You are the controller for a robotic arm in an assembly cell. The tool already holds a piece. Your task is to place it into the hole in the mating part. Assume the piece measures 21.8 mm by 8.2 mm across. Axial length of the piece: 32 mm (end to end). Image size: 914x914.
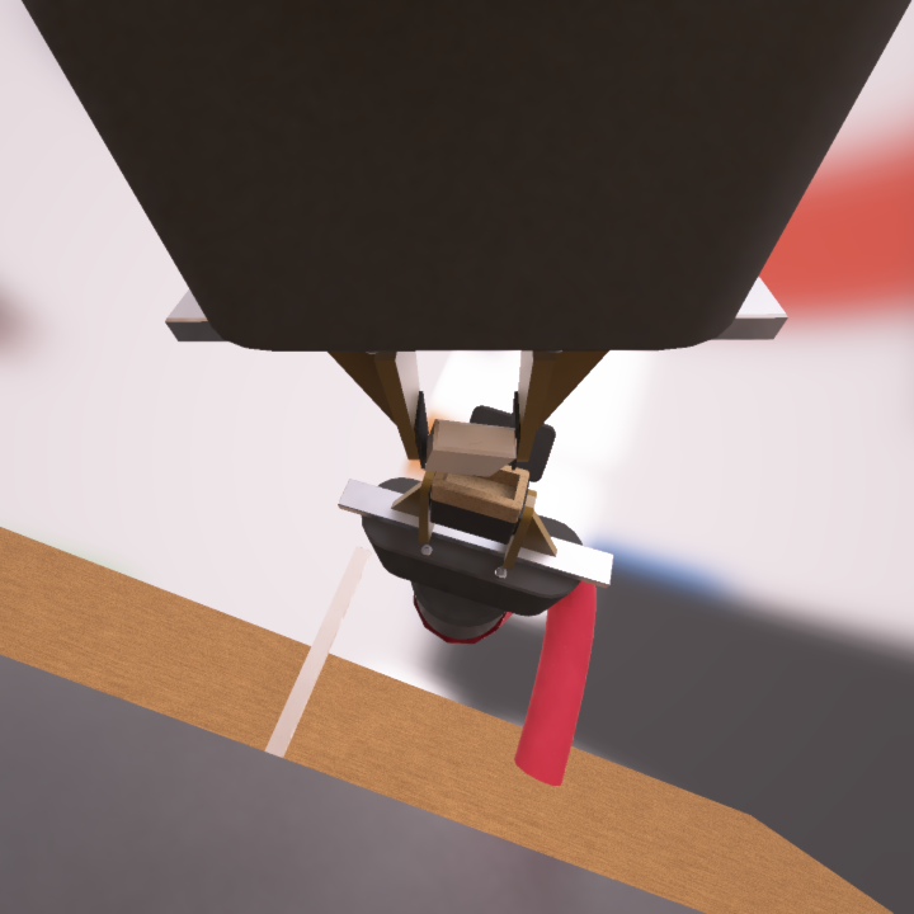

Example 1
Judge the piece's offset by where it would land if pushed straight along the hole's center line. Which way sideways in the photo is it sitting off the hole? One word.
left
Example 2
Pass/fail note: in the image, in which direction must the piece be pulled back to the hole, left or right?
Right
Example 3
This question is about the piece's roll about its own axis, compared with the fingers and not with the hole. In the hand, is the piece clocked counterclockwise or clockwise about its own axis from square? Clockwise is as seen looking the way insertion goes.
clockwise
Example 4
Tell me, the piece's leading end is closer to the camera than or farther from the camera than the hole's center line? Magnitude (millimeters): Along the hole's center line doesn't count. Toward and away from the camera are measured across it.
0.2 mm farther
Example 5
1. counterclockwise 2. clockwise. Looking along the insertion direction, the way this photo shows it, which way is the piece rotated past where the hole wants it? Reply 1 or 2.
1
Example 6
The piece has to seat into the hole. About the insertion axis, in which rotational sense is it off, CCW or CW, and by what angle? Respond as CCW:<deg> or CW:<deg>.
CCW:15
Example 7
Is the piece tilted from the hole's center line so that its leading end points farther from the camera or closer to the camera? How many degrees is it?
26° farther
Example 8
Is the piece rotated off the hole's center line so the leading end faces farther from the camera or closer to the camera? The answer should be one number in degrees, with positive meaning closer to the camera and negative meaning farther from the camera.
-26
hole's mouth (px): (481, 477)
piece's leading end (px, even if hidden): (456, 462)
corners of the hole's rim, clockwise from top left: (451, 456), (520, 474), (514, 500), (442, 479)
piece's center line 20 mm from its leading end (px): (467, 448)
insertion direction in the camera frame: [-0.08, 0.64, 0.77]
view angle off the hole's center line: 38°
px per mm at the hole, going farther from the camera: 2.3
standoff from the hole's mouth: 5.5 mm
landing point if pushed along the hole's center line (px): (455, 472)
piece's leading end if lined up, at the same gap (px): (484, 467)
